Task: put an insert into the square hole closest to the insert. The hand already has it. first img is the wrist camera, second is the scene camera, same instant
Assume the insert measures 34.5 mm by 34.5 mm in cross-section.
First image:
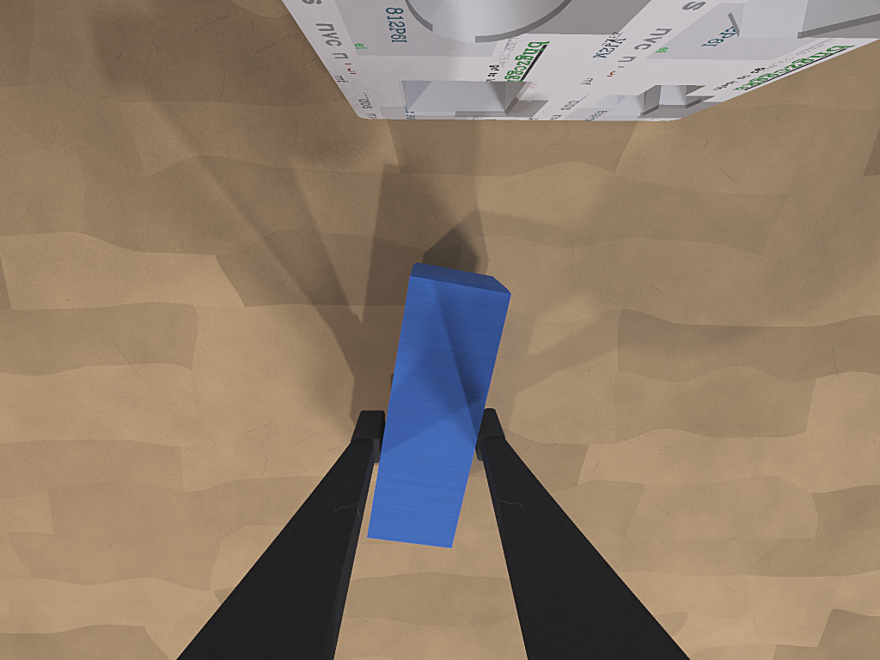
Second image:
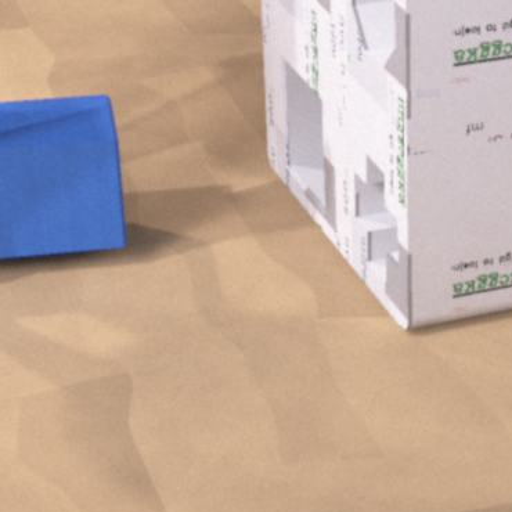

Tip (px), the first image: [457, 274]
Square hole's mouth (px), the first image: [460, 100]
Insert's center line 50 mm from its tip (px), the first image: [434, 395]
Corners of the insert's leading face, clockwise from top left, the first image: [416, 262], [492, 276], [507, 289], [414, 272]
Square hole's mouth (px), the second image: [302, 134]
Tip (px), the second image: [118, 169]
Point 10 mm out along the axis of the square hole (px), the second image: [271, 139]
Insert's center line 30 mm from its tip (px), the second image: [15, 177]
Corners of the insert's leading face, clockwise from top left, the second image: [110, 98], [118, 141], [127, 241], [119, 195]
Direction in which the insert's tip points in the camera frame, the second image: [0.96, -0.10, 0.24]
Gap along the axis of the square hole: 58 mm
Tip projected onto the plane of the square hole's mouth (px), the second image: [303, 140]
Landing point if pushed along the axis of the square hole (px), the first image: [459, 102]
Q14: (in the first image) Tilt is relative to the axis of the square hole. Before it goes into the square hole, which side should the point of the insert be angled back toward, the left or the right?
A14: It should be angled back toward the left.
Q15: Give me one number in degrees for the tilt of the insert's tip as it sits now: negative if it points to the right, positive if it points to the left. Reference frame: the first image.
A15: -10.5°
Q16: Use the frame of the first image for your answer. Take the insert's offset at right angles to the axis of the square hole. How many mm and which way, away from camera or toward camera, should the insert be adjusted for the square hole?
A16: 2 mm toward the camera.
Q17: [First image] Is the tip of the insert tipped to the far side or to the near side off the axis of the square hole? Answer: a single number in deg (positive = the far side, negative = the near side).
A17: 0.6
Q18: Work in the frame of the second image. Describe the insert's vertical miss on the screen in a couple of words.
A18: Too far down
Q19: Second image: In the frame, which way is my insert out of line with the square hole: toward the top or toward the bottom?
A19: bottom
